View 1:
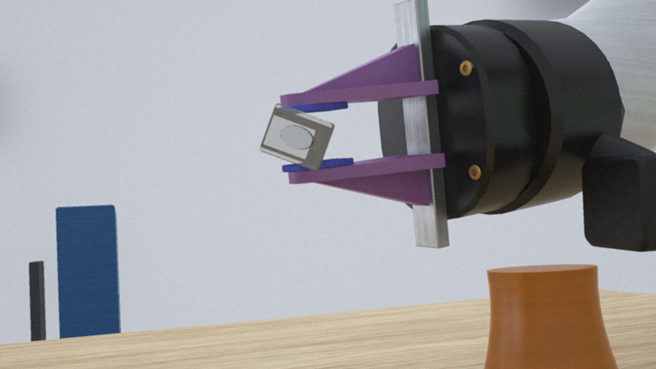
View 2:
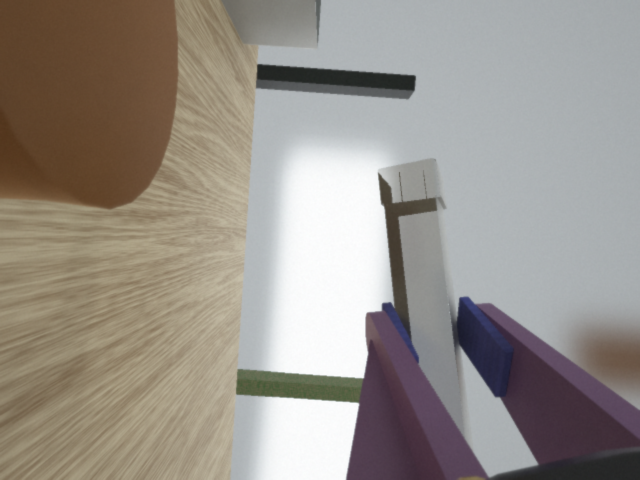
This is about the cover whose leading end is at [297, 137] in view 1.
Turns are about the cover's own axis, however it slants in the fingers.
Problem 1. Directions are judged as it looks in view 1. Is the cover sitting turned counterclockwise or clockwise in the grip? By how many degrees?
Clockwise, 26 degrees
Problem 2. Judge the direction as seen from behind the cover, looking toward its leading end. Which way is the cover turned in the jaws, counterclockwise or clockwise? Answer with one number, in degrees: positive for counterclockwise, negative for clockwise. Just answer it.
26
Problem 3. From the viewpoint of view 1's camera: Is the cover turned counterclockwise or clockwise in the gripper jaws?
Clockwise
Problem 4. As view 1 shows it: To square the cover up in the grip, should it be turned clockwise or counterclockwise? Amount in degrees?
Counterclockwise, 26 degrees
